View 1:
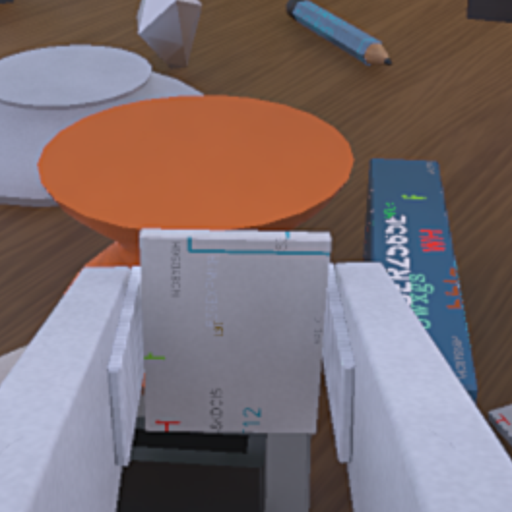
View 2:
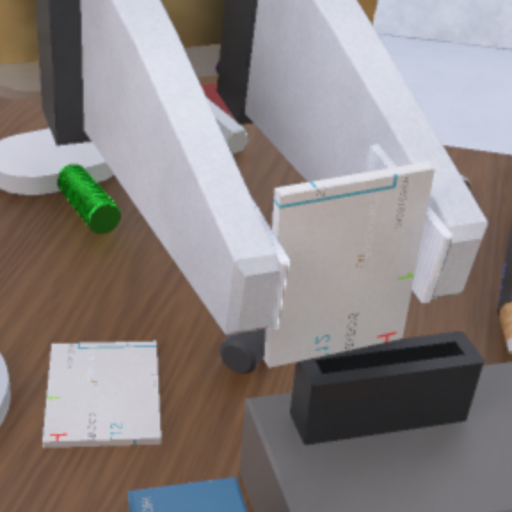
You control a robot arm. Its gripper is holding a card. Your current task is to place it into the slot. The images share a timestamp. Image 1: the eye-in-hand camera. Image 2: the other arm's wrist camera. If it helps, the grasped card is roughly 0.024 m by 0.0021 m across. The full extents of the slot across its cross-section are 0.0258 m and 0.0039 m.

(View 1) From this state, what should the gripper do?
Turn the card 5° clockwise, as seen from its top. Shift the card 10 mm left and 2 mm away from the camera. Then slide it straight in.

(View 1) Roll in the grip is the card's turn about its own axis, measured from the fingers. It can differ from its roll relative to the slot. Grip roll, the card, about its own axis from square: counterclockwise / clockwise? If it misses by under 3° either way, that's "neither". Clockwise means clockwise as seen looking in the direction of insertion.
neither
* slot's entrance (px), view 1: (159, 438)
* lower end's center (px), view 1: (230, 427)
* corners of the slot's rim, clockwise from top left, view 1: (76, 424), (249, 434), (246, 453), (69, 443)
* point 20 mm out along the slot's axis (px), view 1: (152, 327)
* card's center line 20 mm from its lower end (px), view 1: (233, 312)
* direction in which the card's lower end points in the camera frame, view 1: [-0.02, 0.89, 0.46]
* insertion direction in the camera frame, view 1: [0.01, 0.89, 0.46]
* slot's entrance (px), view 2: (390, 357)
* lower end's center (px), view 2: (334, 349)
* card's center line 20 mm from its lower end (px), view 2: (347, 248)
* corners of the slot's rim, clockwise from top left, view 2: (314, 359), (455, 341), (465, 354), (322, 374)
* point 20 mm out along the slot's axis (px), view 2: (411, 258)
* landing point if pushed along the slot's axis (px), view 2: (331, 364)
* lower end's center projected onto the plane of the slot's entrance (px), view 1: (230, 444)
